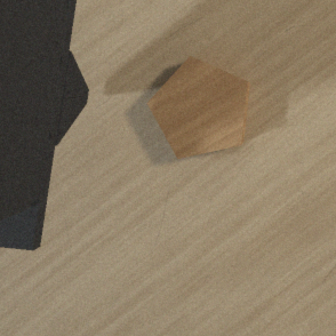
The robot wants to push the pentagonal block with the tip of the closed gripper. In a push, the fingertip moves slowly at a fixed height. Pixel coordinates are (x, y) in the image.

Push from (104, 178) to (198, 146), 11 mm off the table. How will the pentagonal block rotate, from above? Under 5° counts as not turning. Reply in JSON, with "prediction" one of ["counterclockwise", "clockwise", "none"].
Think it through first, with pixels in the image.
In the image, it goes mostly right.
The center of mass is at (203, 108).
The push's line passes below the center of mass.
Pushing right, below the center of mass, turns it counterclockwise.
Answer: {"prediction": "counterclockwise"}
